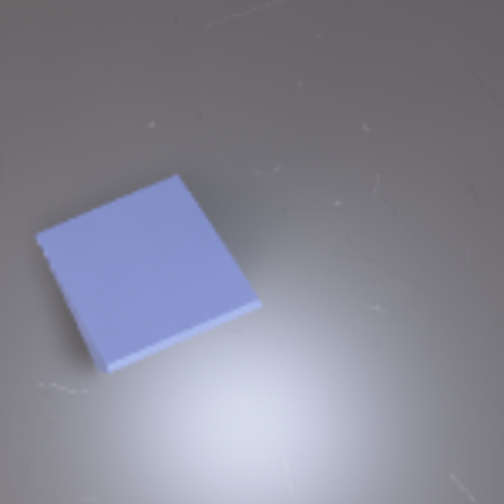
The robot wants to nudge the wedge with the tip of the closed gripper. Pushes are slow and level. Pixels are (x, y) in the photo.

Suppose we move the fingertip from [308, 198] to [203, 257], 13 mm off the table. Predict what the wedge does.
It slides along with almost no turn.
